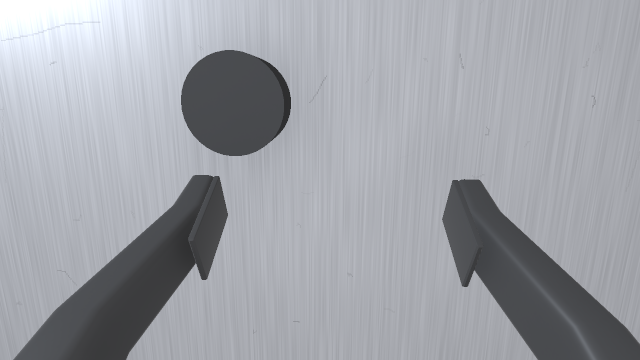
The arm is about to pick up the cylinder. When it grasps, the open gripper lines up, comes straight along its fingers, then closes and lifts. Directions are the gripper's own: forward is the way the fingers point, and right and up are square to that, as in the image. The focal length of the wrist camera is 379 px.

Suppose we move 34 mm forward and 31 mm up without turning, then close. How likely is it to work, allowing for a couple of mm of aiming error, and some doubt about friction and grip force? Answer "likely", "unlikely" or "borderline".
unlikely

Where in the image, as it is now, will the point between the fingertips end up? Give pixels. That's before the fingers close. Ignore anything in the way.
(335, 81)

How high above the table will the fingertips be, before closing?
11 mm

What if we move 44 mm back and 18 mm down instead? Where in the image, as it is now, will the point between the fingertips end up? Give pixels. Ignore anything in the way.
(332, 335)

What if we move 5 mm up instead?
(334, 188)

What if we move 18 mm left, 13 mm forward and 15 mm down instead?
(292, 202)

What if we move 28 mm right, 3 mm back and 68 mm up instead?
(447, 3)

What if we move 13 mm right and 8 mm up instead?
(371, 181)

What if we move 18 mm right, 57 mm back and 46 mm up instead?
(432, 218)
